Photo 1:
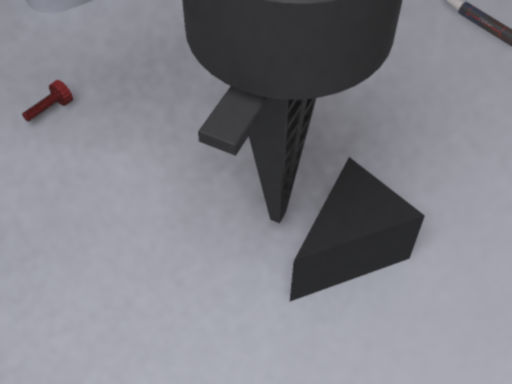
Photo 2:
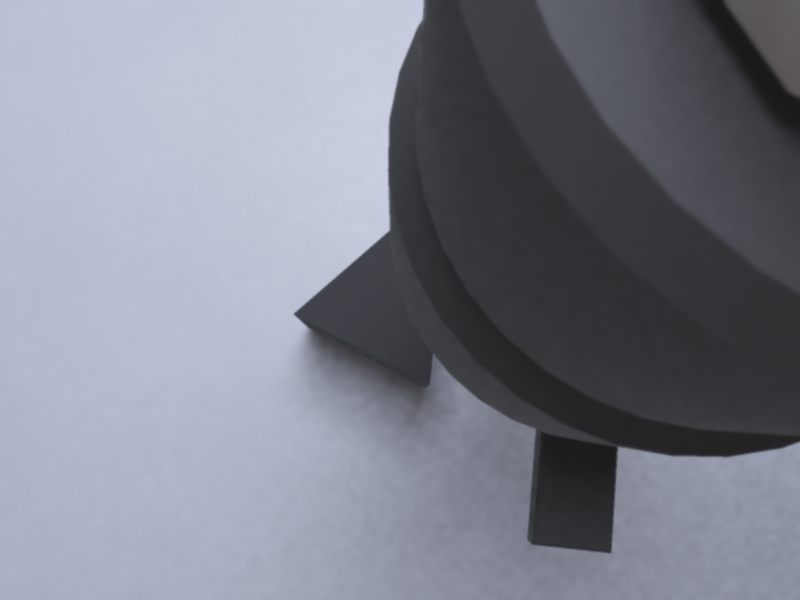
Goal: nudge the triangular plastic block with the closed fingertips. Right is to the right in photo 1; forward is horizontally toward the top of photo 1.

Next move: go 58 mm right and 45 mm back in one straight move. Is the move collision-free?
No
